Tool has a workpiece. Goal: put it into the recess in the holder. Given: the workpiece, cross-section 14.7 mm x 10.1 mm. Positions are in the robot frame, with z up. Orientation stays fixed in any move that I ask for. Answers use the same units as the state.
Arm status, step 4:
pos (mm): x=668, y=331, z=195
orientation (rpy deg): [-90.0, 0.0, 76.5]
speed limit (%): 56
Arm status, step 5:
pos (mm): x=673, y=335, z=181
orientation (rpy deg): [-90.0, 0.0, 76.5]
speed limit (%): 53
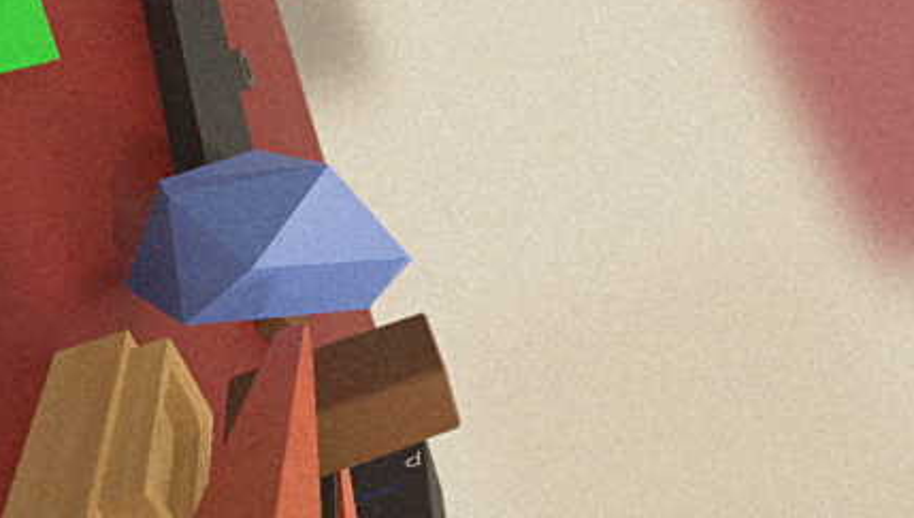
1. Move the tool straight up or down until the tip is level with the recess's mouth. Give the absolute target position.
x=673, y=335, z=174
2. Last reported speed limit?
53%
